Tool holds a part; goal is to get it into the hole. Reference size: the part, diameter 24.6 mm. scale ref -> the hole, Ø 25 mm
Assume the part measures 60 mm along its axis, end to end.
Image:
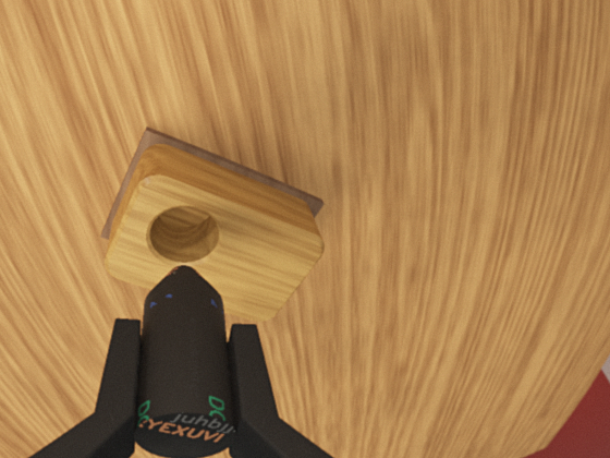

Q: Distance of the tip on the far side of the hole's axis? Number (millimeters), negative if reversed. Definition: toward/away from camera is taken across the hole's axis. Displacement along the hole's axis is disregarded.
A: 3.6

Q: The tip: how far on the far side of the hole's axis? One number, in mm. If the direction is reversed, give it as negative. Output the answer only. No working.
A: 3.6
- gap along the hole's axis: 16.5 mm

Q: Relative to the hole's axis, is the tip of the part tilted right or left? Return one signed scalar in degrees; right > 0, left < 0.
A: 0
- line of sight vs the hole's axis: 37°
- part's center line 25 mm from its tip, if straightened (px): [183, 332]
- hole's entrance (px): [184, 237]
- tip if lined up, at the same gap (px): [184, 268]
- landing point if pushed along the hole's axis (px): [183, 245]
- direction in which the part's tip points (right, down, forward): [-0.01, -0.57, 0.82]
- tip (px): [183, 276]

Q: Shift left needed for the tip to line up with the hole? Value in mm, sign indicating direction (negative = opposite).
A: -0.5
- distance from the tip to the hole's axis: 3.6 mm
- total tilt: 0°
